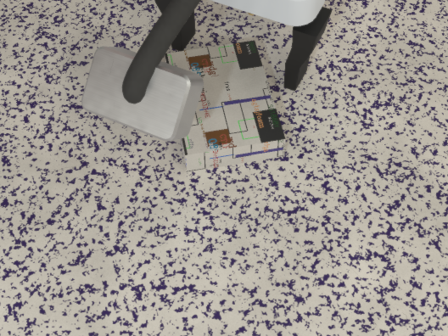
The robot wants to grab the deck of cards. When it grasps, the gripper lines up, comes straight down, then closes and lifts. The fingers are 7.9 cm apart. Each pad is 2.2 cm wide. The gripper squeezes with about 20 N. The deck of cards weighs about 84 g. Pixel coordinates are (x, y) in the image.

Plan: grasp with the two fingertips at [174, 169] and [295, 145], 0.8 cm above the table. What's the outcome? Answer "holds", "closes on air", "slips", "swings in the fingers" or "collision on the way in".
holds
